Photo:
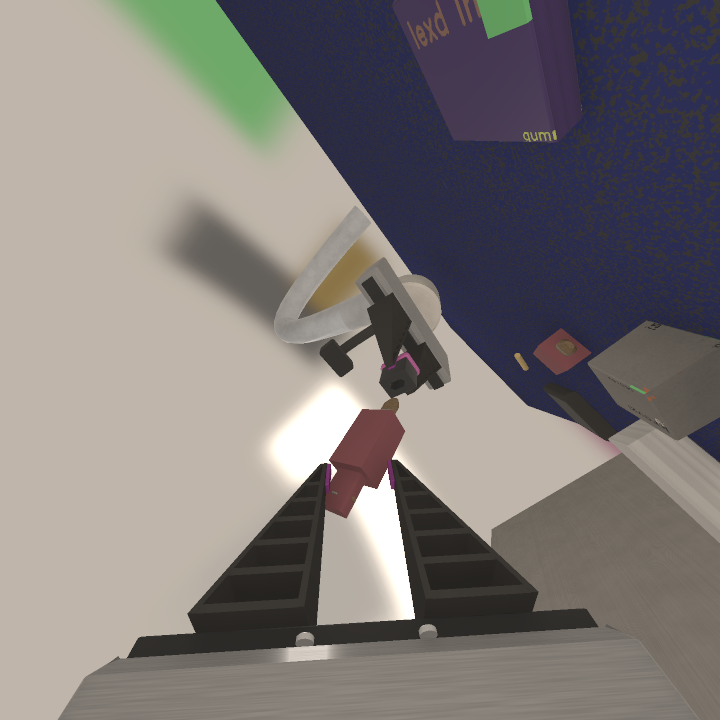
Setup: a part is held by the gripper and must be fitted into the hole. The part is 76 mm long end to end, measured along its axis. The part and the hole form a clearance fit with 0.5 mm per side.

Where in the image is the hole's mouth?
(397,384)
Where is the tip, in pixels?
(394,399)
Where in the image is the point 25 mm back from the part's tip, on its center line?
(378,428)
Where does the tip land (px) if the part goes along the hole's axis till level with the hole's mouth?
(397,382)
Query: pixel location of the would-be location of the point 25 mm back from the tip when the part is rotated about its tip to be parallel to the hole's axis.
(390,425)
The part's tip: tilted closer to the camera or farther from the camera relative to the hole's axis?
Closer
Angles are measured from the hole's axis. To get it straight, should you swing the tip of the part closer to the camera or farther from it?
farther
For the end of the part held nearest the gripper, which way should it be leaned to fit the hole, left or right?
right
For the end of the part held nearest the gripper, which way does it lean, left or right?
left
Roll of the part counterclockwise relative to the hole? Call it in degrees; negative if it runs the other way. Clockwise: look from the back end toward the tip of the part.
-8.9
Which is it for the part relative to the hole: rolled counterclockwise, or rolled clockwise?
Clockwise
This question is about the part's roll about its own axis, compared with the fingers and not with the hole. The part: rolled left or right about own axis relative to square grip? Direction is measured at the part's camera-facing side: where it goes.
Left
